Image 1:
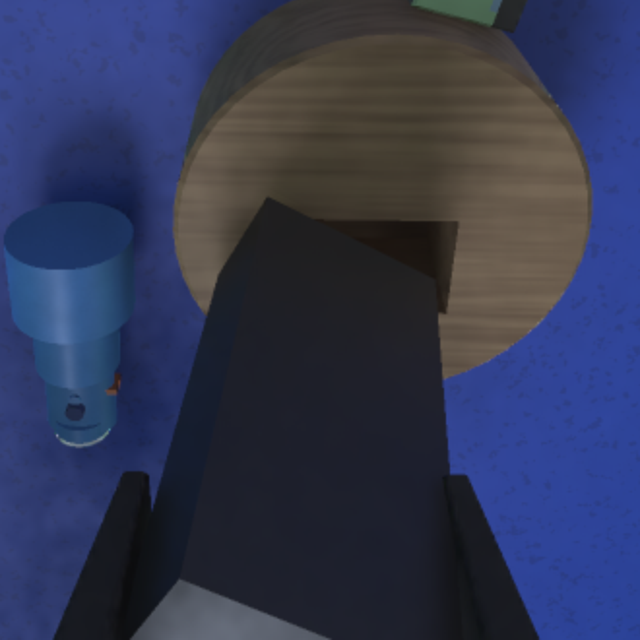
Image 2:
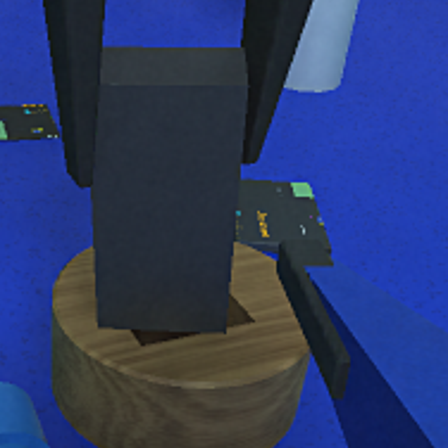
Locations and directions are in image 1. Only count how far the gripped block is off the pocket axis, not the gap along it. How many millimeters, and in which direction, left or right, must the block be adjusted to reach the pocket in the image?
6.5 mm, right
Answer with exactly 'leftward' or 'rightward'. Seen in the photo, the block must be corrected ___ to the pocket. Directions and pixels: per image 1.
rightward
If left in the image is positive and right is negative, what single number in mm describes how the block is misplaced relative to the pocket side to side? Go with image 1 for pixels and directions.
+6.5 mm
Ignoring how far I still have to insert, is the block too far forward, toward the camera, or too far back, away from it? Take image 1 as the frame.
It's too far forward.
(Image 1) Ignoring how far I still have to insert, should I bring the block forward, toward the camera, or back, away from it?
I should bring it back.
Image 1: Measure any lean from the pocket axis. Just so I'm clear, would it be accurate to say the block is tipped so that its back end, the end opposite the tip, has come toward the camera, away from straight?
No
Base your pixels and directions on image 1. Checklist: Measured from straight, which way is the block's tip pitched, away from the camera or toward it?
The tip is pitched 2° toward the camera.
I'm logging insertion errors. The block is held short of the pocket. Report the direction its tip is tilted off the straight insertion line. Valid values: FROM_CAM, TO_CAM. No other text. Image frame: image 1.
TO_CAM
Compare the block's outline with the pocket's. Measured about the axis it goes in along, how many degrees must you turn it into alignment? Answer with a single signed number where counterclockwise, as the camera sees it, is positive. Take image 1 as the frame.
+27 degrees
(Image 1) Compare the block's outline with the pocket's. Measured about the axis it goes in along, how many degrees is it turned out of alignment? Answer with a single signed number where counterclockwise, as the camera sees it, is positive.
-27 degrees
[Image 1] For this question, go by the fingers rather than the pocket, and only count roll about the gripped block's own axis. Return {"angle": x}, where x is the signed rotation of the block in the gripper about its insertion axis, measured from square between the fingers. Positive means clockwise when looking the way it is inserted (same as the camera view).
{"angle": 27}
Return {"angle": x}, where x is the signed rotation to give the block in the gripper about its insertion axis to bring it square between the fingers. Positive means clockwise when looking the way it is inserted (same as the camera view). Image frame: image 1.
{"angle": -27}
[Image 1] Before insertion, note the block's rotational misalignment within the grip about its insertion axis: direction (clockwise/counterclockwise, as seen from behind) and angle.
Clockwise, 27°
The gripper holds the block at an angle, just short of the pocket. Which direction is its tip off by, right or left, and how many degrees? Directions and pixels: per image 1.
Right, 6 degrees
